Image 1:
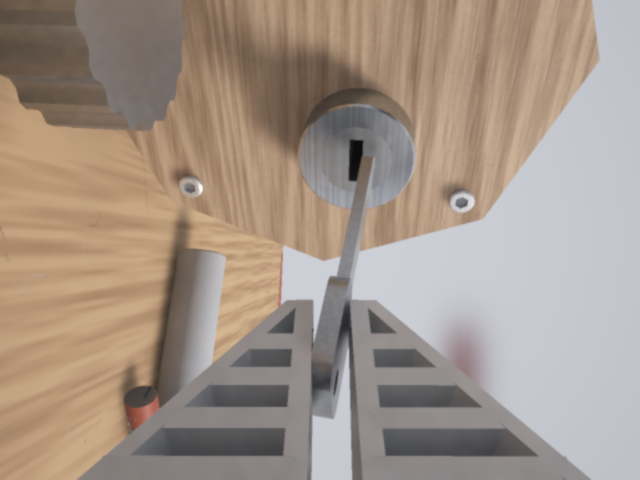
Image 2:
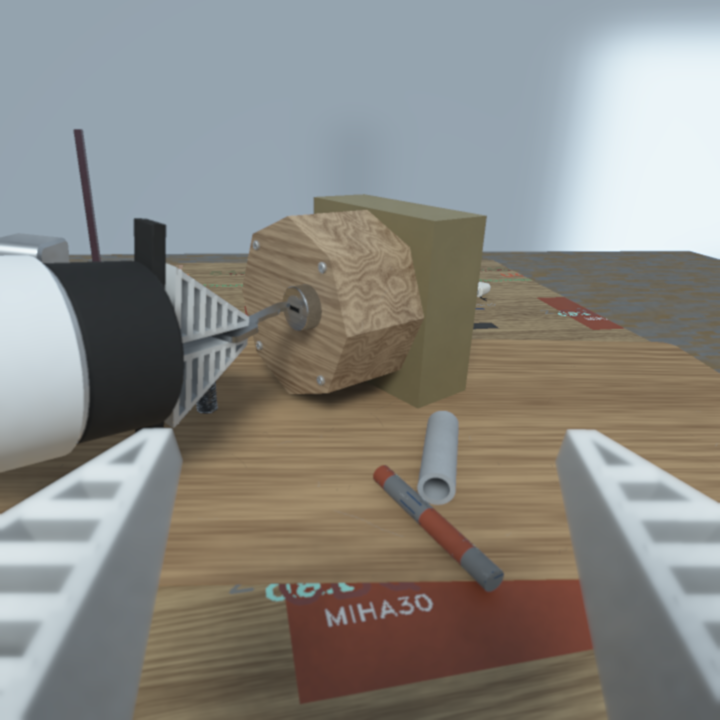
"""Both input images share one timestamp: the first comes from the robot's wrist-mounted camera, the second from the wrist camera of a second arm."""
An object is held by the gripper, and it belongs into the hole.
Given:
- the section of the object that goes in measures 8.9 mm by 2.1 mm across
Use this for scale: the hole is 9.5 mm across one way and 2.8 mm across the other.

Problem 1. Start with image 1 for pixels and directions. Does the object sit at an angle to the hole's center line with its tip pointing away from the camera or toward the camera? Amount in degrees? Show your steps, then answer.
If it were straight, the object would be seen about 27° from end-on
It's seen about 45° from end-on
Its rear end leans 45 - 27 = 18° away from the camera, so its tip points toward the camera
=> Toward, 18 deg

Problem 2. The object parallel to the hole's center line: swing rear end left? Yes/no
No

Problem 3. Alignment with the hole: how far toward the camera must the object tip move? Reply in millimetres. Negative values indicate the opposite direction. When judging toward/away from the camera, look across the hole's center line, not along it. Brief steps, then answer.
Image 1: tip at (369, 161), hole at (355, 161)
Image 2: tip at (287, 304), hole at (294, 309)
Let g be the gap along the axis, d the offset away from image 1's camera, and s the offset to the right in image 1
s ≈ 2.8 mm
In image 1 it looks -0.2 mm out along the axis: 0.46 g + 0.89 d - 0.02 s = -0.2
In image 2 it looks 2.9 mm out along the axis: 0.84 g - 0.49 d - 0.22 s = 2.9
Solving: g = 3.1 mm, d = -1.8 mm
=> -1.8

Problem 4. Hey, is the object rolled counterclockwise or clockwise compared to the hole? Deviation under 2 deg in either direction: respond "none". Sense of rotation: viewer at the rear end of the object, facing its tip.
none

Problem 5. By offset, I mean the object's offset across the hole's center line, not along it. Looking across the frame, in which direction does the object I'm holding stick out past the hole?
To the right.
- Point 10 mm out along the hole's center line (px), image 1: (352, 185)
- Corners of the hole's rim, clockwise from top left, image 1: (349, 139), (363, 140), (361, 181), (348, 180)
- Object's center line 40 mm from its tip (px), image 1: (333, 344)
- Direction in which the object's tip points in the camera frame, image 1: [0.19, -0.79, 0.58]
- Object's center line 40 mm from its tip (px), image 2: (235, 330)
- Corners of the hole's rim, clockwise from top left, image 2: (289, 304), (299, 308), (299, 313), (289, 309)
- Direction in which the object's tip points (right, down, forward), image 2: [0.53, -0.39, 0.75]
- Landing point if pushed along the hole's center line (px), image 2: (292, 303)
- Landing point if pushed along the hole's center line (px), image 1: (370, 154)
